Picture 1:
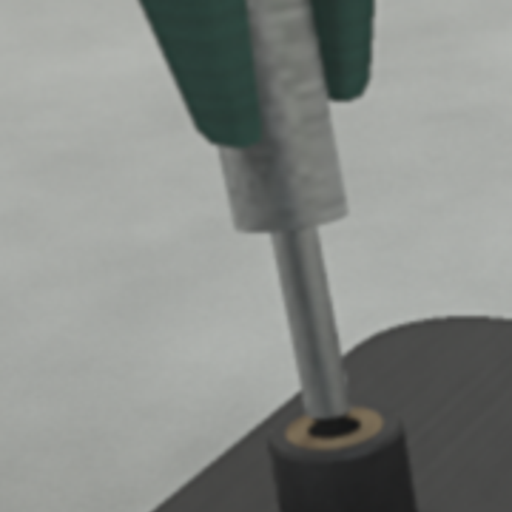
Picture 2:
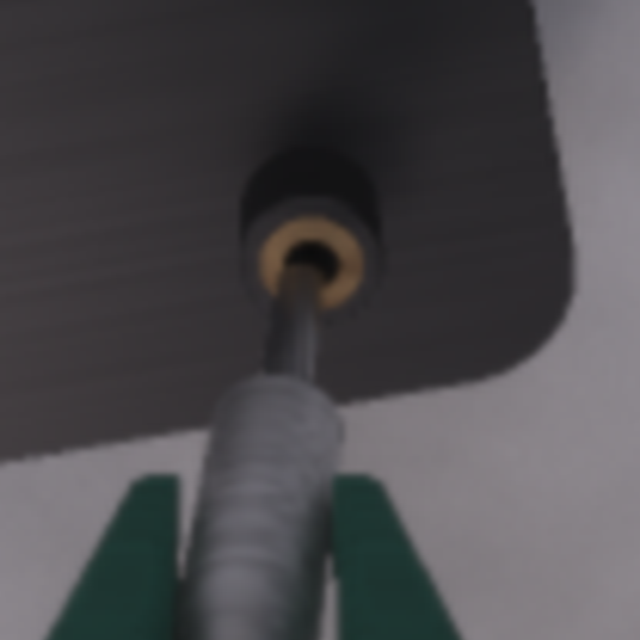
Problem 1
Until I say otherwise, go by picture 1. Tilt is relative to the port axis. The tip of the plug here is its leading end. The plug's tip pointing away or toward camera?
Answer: toward

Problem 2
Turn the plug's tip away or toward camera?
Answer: away

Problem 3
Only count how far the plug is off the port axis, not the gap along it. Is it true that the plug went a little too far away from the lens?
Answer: Yes

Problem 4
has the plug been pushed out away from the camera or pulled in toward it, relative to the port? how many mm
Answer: pushed out away from the camera, 1.4 mm

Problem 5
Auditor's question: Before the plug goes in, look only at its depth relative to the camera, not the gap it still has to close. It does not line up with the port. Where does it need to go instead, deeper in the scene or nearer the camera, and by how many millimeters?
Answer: Nearer the camera, 1.4 mm
